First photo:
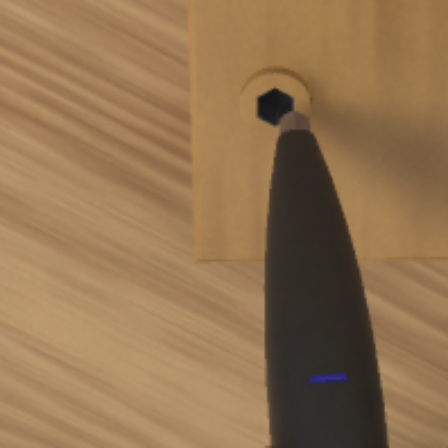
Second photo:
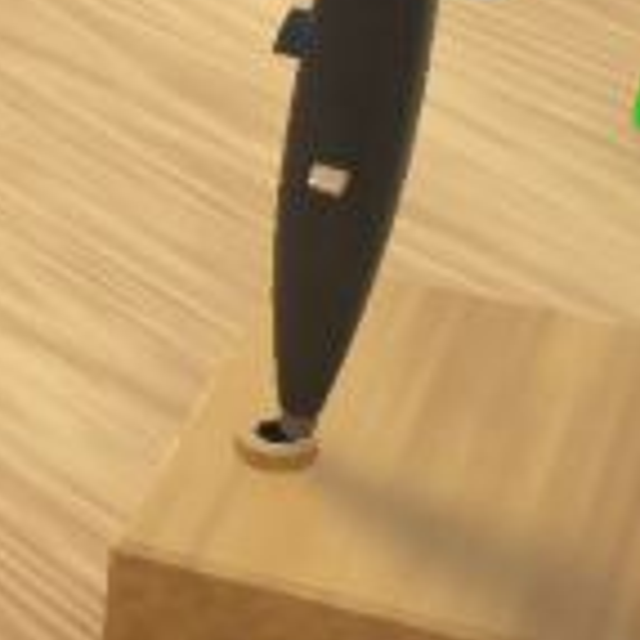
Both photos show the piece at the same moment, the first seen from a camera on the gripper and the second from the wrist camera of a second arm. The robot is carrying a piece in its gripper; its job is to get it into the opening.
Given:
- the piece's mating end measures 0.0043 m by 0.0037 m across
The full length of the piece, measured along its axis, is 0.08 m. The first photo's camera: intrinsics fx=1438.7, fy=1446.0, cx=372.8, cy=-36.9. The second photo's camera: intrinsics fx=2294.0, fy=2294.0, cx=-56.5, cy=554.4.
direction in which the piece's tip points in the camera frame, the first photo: [-0.12, -0.53, 0.84]
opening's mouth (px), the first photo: [275, 107]

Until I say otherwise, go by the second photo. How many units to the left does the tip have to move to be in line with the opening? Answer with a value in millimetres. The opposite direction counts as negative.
+2.0

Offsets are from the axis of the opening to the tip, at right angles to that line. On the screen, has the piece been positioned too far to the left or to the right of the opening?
It has been positioned too far to the right.
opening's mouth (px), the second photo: [277, 431]

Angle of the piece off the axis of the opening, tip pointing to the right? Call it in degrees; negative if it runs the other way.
-2
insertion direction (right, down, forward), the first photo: [-0.04, -0.28, 0.96]
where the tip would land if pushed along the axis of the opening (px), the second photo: [295, 441]
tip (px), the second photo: [297, 431]

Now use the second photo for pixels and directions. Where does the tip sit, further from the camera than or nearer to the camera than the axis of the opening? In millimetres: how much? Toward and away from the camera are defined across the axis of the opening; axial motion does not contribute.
nearer, 1.5 mm

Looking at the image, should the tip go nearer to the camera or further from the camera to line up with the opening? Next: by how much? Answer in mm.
further, 1.5 mm
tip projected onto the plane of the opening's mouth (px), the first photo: [293, 115]
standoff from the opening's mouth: 1.3 mm
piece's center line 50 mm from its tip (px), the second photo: [362, 69]
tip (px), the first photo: [293, 119]
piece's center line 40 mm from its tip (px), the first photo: [320, 366]

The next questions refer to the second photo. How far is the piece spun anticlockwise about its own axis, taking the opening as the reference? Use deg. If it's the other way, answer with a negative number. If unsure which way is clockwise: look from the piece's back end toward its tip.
0

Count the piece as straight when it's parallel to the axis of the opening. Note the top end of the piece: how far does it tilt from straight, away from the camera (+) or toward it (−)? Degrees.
-17°

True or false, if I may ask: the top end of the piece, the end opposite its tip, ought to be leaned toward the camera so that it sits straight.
False
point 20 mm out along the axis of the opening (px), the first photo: [269, 175]

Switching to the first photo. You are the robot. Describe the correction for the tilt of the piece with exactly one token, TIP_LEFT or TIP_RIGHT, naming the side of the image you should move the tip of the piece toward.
TIP_RIGHT

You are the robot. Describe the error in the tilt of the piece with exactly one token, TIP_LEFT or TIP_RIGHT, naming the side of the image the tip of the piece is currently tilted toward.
TIP_LEFT
